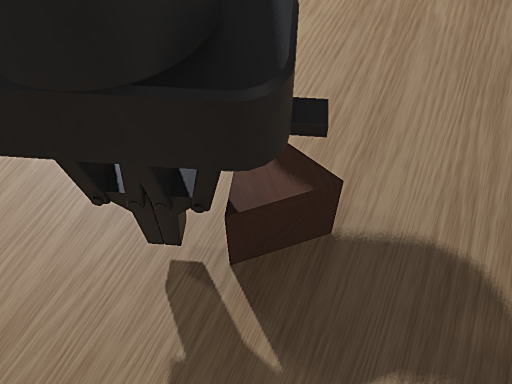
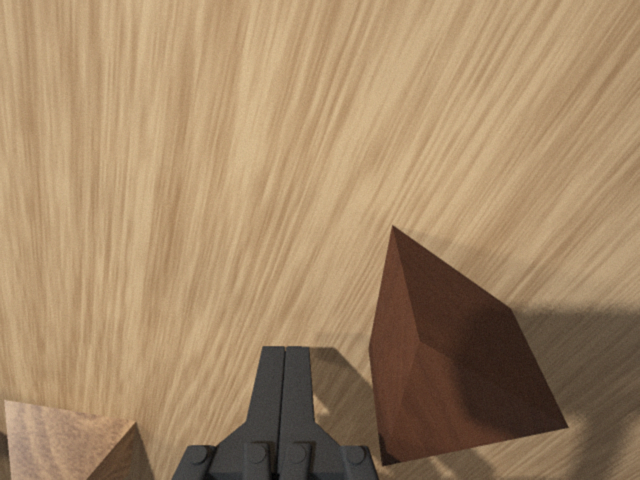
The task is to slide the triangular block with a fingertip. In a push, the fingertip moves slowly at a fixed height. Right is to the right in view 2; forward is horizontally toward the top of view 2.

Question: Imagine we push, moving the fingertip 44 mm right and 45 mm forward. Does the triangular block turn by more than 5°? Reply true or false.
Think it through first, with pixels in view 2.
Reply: The push goes from [286, 360] to [437, 259].
In view 2, it goes mostly right.
The center of mass is at [437, 350]. Projected to the push's height, it's at [431, 326].
The push's line passes above the center of mass.
Pushing right, above the center of mass, turns it clockwise.
Answer: true

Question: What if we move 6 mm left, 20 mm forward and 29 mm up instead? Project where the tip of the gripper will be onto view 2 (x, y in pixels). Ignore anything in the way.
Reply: [252, 404]

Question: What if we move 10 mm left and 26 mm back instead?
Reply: [262, 402]
